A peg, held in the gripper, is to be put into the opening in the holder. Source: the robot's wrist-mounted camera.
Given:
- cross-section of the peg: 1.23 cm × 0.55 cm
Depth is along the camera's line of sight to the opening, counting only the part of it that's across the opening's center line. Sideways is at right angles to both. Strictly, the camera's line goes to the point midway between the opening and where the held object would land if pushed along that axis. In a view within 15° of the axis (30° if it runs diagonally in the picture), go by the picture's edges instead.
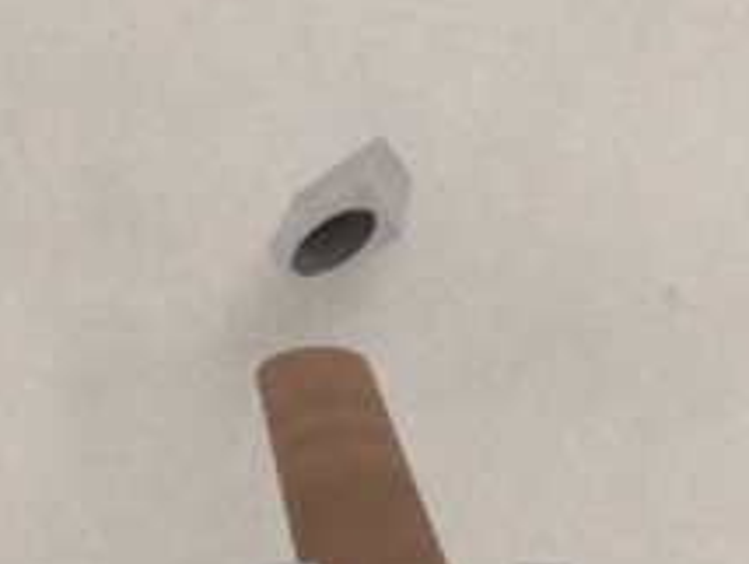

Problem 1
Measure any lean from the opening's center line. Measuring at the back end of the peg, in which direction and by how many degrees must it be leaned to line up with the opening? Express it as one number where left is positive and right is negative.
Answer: +12°
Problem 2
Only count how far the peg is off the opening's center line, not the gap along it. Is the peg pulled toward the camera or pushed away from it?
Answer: pushed
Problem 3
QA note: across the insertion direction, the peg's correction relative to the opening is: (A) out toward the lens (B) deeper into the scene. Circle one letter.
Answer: A
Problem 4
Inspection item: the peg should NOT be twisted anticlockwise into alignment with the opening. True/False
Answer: False
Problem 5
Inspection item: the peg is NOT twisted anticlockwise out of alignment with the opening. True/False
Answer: True
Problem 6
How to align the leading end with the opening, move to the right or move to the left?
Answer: left
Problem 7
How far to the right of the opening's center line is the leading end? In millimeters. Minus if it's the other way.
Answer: 2.9
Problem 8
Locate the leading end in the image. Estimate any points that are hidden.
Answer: (313,371)
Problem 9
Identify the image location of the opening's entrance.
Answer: (333,242)
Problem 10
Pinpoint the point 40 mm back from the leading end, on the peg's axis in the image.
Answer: (360,526)
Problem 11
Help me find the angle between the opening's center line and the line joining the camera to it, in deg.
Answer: 15°
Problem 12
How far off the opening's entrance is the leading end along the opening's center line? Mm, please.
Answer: Hard to tell when looking along the axis: roughly 25 to 53 mm. A side view would settle it.
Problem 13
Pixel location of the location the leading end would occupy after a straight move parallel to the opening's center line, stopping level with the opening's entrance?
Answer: (345,278)
